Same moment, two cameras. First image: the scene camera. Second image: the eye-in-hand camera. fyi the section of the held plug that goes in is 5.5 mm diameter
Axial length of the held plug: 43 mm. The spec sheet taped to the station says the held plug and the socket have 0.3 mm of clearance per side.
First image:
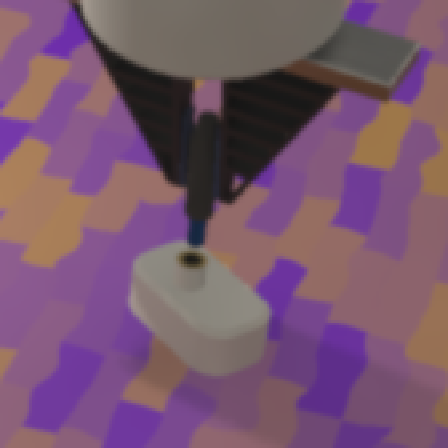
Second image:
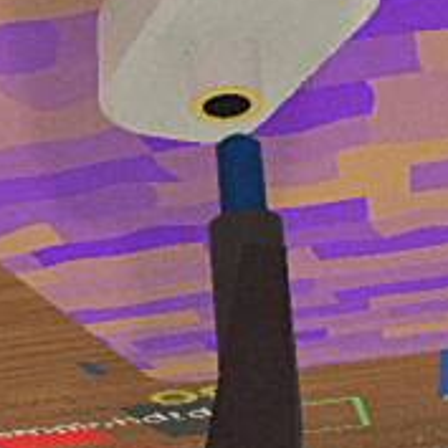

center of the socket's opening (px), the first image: (192, 259)
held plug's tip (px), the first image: (195, 244)
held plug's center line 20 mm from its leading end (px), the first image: (201, 185)
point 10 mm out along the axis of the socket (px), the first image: (195, 231)
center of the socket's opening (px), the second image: (226, 105)
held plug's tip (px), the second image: (237, 141)
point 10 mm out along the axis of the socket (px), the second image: (233, 179)
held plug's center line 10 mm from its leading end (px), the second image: (244, 216)
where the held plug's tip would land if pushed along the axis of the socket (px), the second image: (234, 105)
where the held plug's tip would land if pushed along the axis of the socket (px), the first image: (193, 258)
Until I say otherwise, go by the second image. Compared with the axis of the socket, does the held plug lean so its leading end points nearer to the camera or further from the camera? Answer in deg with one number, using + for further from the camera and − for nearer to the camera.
2
